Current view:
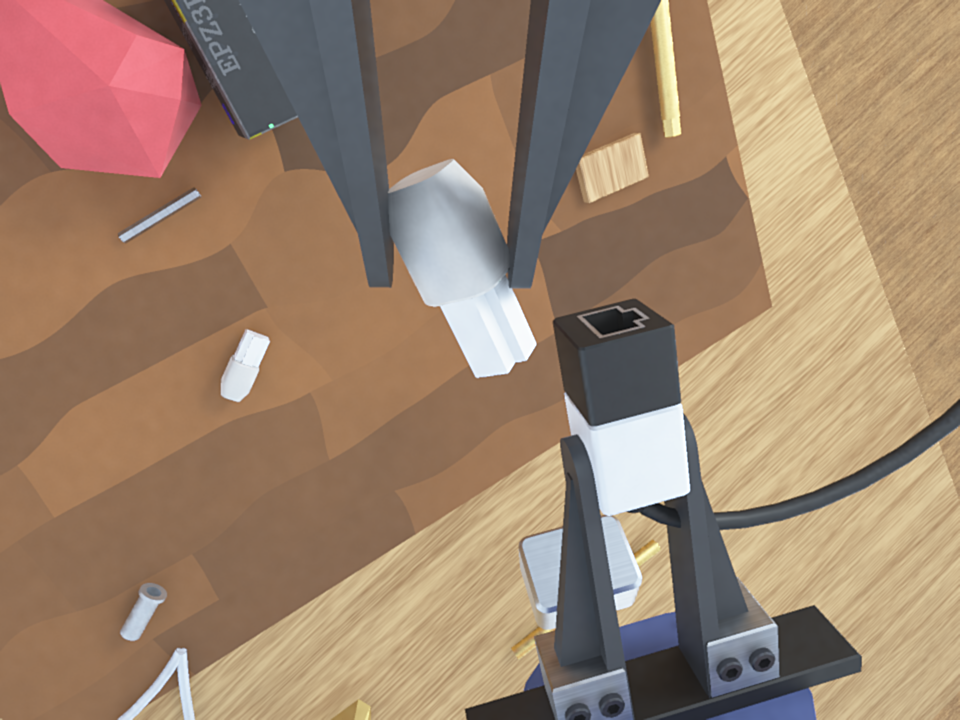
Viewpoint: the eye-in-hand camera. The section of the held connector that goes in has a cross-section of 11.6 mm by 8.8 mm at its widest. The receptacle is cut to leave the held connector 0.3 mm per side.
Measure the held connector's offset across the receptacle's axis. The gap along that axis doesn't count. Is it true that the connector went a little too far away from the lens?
No
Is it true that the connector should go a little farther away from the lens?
Yes
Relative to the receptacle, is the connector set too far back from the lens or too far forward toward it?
Too far forward toward the lens, 12.6 mm.
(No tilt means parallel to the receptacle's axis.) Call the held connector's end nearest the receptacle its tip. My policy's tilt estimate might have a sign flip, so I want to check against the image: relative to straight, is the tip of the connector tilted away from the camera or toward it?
The tip is tilted away from the camera.
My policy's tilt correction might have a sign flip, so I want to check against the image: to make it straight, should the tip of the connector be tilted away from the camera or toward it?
The tip should be tilted toward the camera.
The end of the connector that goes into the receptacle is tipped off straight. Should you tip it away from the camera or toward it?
toward
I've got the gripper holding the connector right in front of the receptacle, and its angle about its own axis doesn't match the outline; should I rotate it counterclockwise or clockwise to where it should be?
Rotate it 37° counterclockwise.
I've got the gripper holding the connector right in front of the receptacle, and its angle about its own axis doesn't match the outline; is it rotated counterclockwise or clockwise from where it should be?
It's rotated 37° clockwise from where it should be.
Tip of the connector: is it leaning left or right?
Right.
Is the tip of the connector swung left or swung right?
It's swung right.
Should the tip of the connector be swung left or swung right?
It should be swung left.
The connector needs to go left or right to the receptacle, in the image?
Right
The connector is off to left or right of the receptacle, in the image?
Left
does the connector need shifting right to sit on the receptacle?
yes
